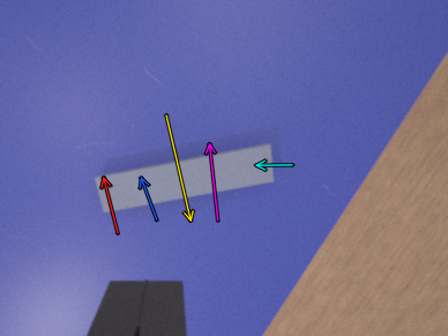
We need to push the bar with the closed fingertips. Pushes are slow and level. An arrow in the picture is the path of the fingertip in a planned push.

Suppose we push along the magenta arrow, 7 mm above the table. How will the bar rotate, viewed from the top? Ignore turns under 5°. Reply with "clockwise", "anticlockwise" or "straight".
anticlockwise
